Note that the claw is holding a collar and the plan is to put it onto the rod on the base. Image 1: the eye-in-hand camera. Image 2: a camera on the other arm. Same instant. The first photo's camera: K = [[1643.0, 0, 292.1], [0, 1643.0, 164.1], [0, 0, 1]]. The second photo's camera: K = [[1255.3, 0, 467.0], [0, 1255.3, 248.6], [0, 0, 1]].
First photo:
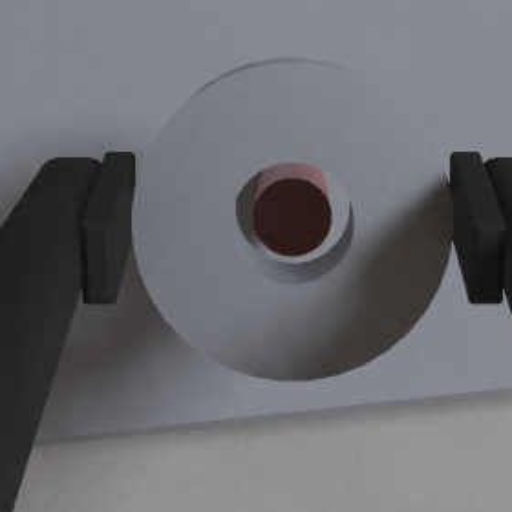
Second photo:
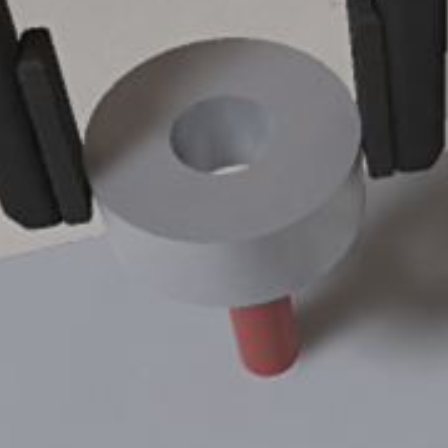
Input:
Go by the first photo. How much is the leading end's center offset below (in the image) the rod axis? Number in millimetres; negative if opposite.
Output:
-2
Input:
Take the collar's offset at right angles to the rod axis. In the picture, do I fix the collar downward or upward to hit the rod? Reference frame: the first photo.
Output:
Fix it downward in the picture.
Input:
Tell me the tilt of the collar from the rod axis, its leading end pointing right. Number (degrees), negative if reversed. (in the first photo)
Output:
0
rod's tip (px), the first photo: (292, 217)
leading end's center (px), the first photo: (292, 206)
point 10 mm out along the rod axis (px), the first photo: (292, 235)
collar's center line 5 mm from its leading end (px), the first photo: (292, 215)
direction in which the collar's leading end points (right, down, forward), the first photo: [0.00, -0.10, 0.99]
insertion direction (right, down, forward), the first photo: [0.00, -0.10, 0.99]
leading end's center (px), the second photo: (237, 202)
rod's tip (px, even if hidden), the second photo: (245, 235)
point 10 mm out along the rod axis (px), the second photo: (230, 164)
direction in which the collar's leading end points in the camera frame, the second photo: [-0.02, 0.60, 0.80]
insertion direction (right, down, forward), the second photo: [-0.02, 0.60, 0.80]
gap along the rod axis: 7 mm
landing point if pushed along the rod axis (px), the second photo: (247, 250)
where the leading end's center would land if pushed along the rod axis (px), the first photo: (292, 195)
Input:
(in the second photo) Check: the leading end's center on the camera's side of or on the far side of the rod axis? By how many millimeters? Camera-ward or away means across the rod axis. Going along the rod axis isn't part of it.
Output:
camera's side, 2 mm
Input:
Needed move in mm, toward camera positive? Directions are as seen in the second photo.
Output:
-2 mm
